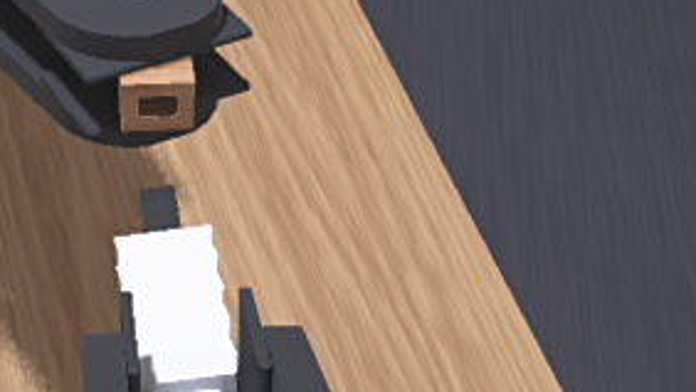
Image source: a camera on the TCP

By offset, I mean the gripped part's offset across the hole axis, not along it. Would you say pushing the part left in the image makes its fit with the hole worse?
Yes
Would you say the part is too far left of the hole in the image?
Yes
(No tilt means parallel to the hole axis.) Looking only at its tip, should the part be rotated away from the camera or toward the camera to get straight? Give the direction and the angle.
Toward the camera, 5°
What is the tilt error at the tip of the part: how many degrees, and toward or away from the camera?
5° away from the camera
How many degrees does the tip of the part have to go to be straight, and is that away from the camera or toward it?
5°, toward the camera
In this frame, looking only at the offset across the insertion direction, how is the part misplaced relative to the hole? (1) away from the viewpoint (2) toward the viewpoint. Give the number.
1
